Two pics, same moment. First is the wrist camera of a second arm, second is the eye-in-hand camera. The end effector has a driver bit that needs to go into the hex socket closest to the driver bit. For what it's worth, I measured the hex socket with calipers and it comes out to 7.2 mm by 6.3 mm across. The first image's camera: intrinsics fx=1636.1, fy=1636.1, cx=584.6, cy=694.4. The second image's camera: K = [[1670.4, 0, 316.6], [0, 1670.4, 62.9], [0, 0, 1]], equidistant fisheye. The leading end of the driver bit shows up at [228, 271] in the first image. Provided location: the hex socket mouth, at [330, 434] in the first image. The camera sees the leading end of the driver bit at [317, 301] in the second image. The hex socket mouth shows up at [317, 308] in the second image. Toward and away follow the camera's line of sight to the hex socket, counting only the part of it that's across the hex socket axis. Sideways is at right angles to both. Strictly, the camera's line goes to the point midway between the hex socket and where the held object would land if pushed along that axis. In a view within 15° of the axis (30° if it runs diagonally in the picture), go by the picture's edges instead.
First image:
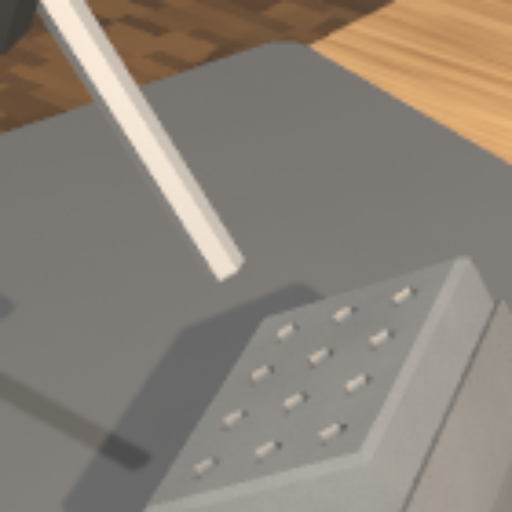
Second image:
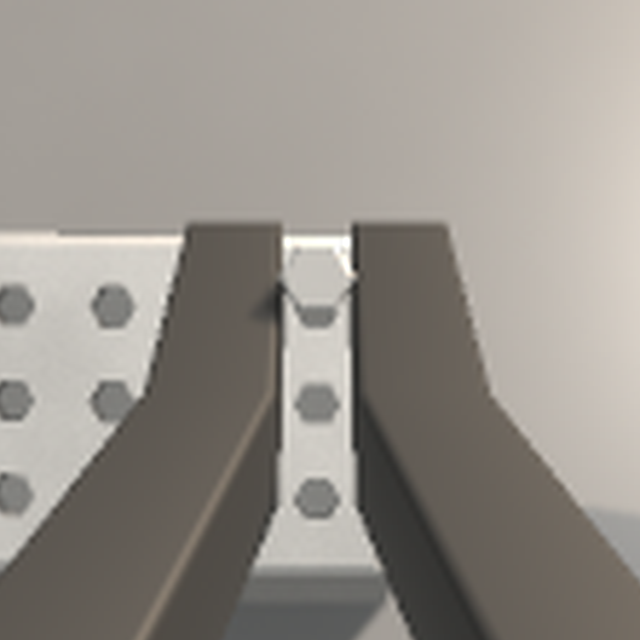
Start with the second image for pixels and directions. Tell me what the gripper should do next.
It's lined up and straight, so slide it straight in.
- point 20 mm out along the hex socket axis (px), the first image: [272, 342]
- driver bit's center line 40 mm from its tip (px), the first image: [87, 48]
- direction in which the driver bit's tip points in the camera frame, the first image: [0.41, 0.70, 0.59]
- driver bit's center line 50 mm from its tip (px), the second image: [317, 285]
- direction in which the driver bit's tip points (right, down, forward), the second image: [0.00, 0.17, 0.99]
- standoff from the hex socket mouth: 34.4 mm
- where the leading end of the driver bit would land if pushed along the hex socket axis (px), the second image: [317, 308]
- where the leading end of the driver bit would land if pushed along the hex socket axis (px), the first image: [330, 434]
